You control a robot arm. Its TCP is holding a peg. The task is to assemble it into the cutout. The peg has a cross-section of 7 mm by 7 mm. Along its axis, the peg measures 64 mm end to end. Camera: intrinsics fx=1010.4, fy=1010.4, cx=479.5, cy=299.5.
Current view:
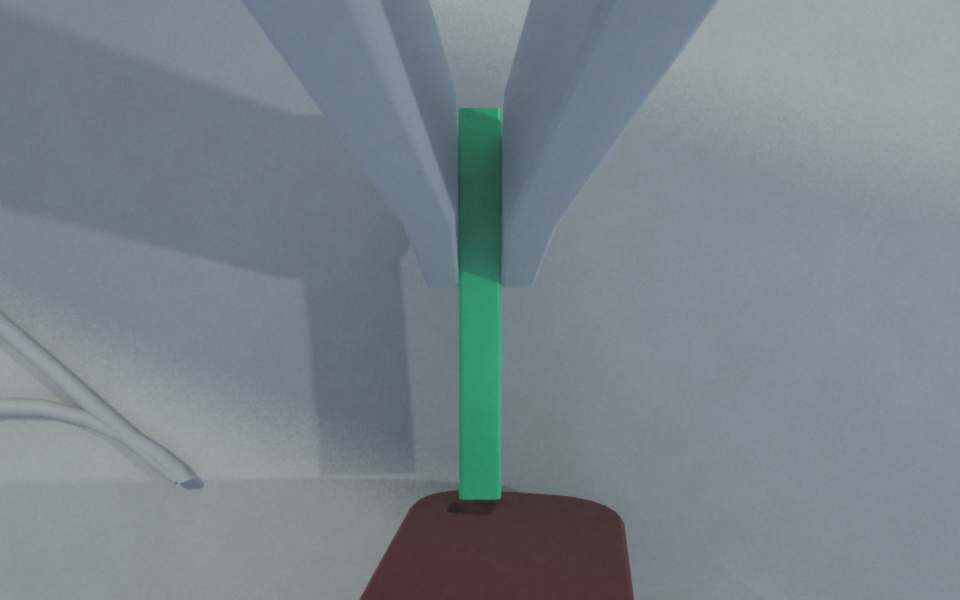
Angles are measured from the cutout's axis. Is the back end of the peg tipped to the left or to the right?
left

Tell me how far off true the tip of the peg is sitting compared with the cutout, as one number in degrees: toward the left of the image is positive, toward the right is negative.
-2°

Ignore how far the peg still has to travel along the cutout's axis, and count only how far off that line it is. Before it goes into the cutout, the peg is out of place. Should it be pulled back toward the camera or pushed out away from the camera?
Pulled back

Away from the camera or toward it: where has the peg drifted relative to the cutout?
Away from it

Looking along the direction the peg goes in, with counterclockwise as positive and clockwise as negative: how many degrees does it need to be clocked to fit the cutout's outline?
-6°

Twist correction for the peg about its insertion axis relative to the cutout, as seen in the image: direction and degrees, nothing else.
clockwise 6°

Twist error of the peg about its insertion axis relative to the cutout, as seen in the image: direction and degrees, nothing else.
counterclockwise 6°

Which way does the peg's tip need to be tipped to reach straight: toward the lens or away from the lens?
Toward the lens, by 2°.

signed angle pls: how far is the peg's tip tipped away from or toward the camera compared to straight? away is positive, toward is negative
+2°

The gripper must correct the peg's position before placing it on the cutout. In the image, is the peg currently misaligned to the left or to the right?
To the right
